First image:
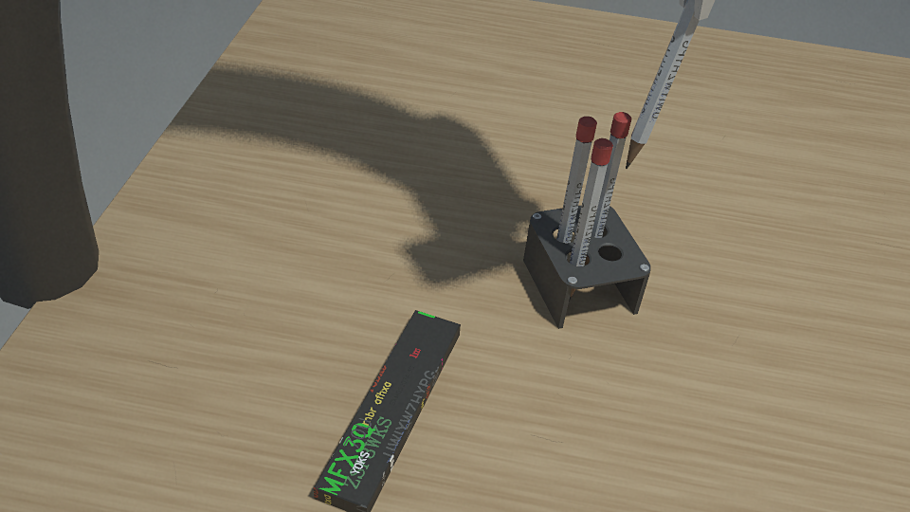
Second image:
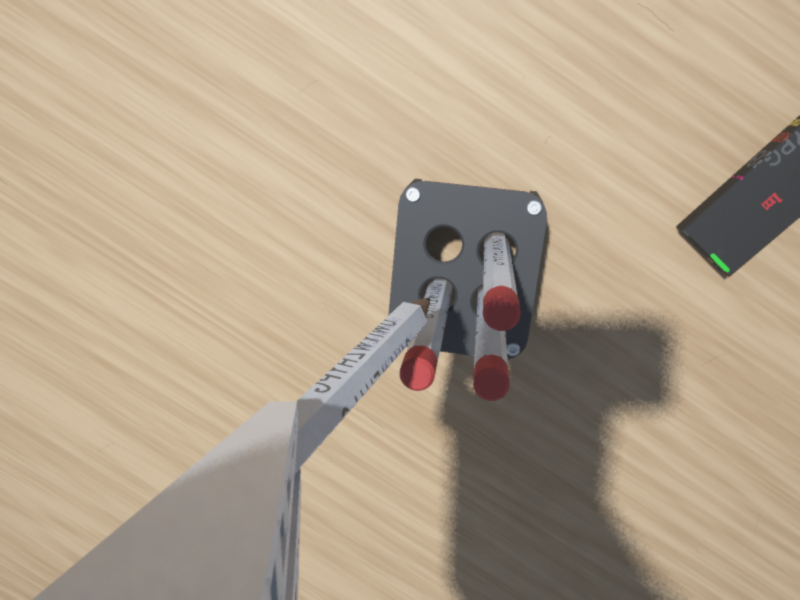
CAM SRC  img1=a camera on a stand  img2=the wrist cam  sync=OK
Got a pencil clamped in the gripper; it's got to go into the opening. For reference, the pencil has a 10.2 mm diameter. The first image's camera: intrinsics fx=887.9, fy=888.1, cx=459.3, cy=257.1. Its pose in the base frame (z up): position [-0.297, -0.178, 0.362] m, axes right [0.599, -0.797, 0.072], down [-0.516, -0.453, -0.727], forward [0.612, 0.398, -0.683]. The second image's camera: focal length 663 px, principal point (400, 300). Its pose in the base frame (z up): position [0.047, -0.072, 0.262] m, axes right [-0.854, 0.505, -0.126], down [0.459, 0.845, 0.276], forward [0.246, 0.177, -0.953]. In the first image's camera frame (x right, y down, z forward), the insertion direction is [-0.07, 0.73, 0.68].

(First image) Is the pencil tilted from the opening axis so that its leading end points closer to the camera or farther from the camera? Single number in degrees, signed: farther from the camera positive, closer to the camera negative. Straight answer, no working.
-8

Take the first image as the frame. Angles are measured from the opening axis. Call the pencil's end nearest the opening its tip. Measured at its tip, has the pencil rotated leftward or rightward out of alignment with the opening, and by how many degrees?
Leftward, 8°

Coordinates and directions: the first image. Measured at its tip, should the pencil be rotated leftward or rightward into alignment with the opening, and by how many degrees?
Rightward, 8°

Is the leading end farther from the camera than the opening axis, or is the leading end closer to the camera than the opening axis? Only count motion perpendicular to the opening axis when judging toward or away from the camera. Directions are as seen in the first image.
Farther

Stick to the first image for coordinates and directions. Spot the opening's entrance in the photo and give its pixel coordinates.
(610, 251)

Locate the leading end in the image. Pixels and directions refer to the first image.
(626, 168)

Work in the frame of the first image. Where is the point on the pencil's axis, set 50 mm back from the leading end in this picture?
(659, 90)

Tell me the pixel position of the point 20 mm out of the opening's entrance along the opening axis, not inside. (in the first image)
(616, 227)

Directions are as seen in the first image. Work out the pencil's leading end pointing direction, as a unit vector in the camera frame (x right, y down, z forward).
[-0.24, 0.77, 0.60]

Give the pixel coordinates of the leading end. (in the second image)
(429, 298)

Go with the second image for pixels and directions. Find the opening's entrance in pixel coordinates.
(443, 244)

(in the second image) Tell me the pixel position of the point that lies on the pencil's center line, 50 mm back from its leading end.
(373, 356)

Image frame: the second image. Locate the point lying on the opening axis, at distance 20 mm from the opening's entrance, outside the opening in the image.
(440, 255)

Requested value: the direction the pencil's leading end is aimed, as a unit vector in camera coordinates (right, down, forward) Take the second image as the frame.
[0.31, -0.28, 0.91]

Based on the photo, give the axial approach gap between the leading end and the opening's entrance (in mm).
58.9 mm

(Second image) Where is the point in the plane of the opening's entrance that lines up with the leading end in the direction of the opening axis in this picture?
(441, 258)

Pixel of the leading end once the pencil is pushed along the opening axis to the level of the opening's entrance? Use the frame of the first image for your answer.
(606, 245)
